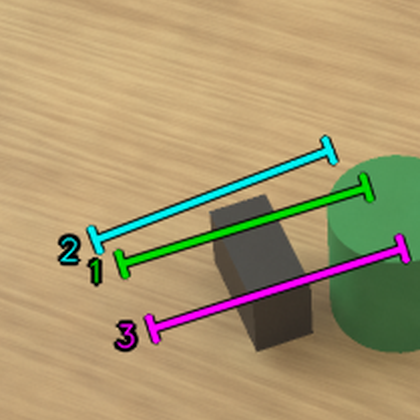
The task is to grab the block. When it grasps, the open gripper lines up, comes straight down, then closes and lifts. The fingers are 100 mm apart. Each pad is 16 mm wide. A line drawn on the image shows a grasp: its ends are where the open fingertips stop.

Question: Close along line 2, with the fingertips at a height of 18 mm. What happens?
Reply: The fingers miss it, and close on air.
